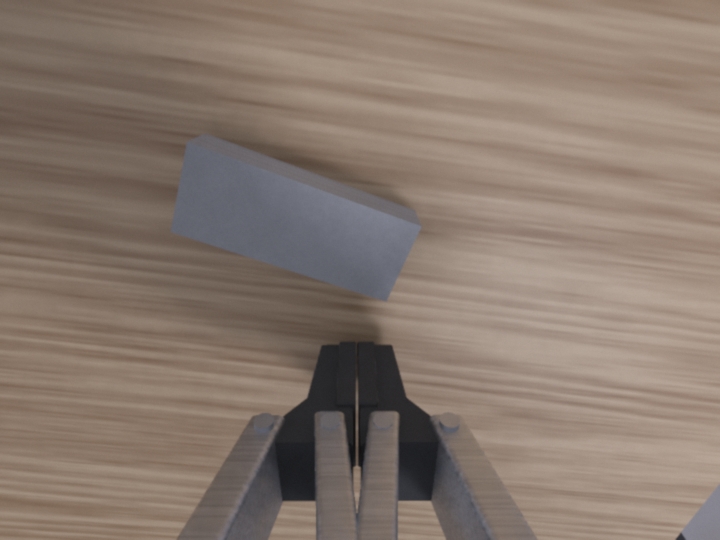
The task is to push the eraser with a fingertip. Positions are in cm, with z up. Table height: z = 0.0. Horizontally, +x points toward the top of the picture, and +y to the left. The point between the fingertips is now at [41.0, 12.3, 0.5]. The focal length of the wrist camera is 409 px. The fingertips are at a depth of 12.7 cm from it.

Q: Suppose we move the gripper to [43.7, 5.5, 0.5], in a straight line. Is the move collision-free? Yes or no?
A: Yes

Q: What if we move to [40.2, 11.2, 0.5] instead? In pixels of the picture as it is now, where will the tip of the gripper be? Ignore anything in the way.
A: [392, 389]

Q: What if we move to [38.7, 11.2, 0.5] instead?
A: [390, 424]
